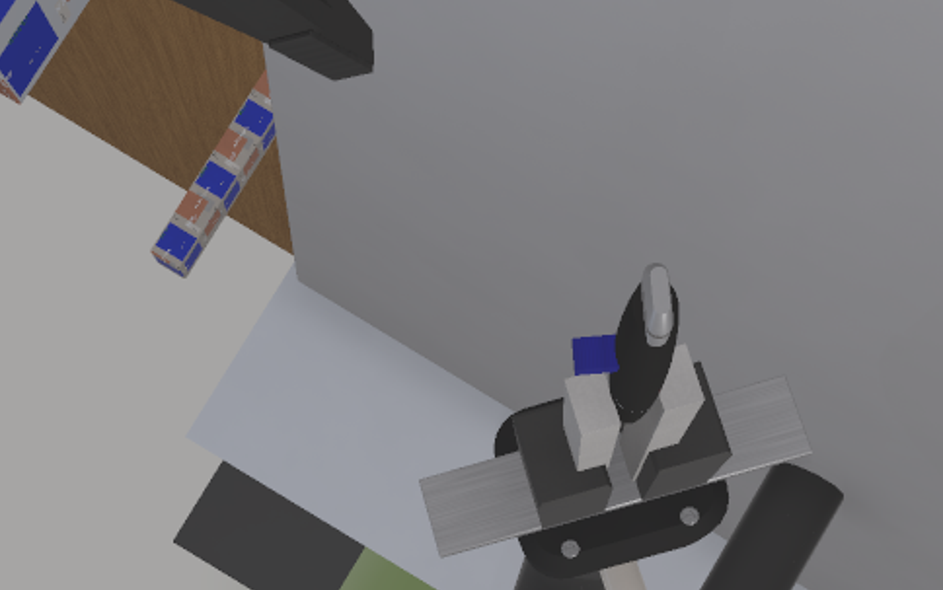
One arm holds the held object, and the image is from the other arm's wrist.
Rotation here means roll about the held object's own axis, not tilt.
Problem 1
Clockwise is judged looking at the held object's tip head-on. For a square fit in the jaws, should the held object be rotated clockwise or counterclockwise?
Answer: counterclockwise
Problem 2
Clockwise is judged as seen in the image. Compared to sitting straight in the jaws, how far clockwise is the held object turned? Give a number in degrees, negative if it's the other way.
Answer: 12
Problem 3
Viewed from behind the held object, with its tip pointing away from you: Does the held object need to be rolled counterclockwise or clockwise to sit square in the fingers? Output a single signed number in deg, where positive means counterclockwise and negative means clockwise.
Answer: -12
